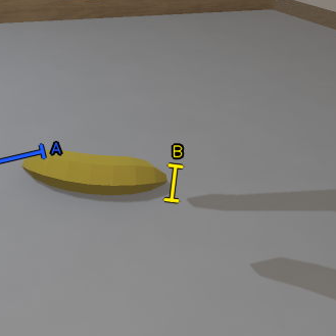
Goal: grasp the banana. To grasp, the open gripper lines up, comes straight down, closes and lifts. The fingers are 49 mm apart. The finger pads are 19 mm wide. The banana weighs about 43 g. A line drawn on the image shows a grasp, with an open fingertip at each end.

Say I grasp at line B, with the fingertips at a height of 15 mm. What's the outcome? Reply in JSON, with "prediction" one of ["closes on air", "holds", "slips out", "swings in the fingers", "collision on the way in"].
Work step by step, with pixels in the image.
Open fingertips: [171, 200] and [175, 166]
Way in: clear.
Between the pads: nothing. They close 3 mm short of it.
Answer: {"prediction": "closes on air"}
